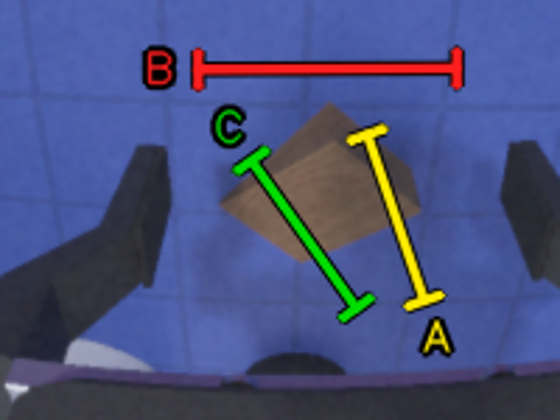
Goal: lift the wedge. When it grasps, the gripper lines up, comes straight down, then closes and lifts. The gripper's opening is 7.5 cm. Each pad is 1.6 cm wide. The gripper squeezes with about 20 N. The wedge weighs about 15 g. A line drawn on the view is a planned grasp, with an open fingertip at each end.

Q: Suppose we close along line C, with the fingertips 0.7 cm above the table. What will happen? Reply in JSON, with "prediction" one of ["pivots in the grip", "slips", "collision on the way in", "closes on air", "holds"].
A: {"prediction": "slips"}
